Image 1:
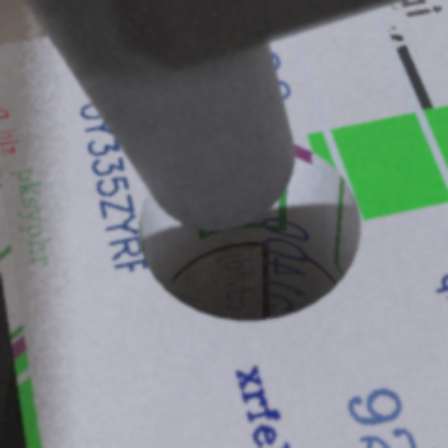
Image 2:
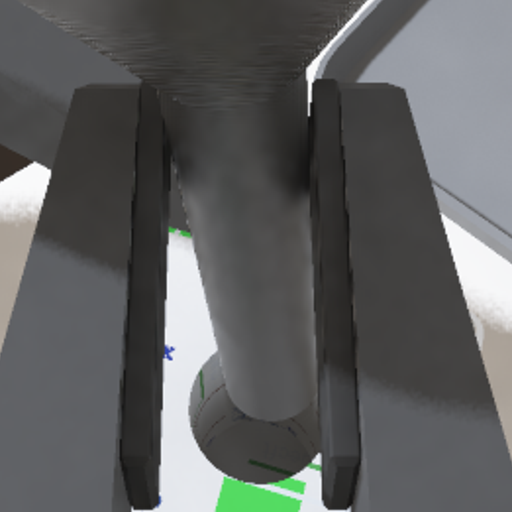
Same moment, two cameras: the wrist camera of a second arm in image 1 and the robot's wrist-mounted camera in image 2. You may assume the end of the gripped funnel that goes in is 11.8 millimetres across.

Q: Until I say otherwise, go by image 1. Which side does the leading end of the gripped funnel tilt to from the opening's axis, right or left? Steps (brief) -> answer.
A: Leading end at (220, 159)
10 mm back along its center line: (185, 81)
If it were straight, that would be at (214, 51)
The difference has a component of 29.2 px left
At about 18.1 px/mm, that's 29.2 / 18.1 = 1.6 mm
Its tail end leans asin(1.6 / 10) = 9° that way, so its leading end points right
Answer: Right
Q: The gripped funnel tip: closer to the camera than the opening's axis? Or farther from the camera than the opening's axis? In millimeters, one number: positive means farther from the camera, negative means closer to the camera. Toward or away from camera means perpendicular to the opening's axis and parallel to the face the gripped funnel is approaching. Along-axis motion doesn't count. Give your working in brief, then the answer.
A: Image 1: leading end at (220, 159), opening at (249, 224)
Image 2: leading end at (272, 376), opening at (259, 408)
Let g be the gap along the axis, d the offset away from image 1's camera, and s the offset to the right in image 1
s ≈ -1.7 mm
In image 1 it looks 4.0 mm out along the axis: 0.56 g + 0.83 d + 0.02 s = 4.0
In image 2 it looks 1.1 mm across the axis (right is positive): 0.91 d - 0.42 s = 1.1
Solving: g = 6.6 mm, d = 0.4 mm
Answer: 0.4
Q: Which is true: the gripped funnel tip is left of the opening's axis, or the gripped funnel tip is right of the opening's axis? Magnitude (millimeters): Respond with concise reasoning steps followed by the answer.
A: Leading end at (220, 159), opening at (249, 224)
Gap along the axis ≈ 6.5 mm
Pushed straight in, it lands at (223, 219)
Its miss has a component of 26.5 px left
Scale that way ≈ 15.16 px/mm
Offset = 26.5 / 15.16 = 1.7 mm
Answer: Left, 1.7 mm
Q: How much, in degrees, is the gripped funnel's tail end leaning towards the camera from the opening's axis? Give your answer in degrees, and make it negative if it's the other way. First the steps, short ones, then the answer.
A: Leading end at (220, 159)
10 mm back along its center line: (185, 81)
If it were straight, that would be at (214, 51)
The difference has a component of 24.8 px closer to the camera
At about 13.56 px/mm, that's 24.8 / 13.56 = 1.8 mm
Its tail end leans asin(1.8 / 10) = 10° that way, so its leading end points farther from the camera
Answer: 10
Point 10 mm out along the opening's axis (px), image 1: (247, 129)
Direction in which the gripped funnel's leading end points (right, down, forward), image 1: [0.14, 0.45, 0.88]
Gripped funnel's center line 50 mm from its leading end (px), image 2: (224, 24)
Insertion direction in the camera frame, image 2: [0.01, 0.58, 0.81]
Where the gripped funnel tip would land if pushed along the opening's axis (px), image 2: (271, 394)
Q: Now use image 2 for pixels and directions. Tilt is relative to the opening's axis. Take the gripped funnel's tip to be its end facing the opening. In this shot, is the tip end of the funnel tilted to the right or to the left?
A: It's tilted to the right.
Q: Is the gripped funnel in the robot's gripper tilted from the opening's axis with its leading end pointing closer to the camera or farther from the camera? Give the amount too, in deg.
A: Closer, 13 deg
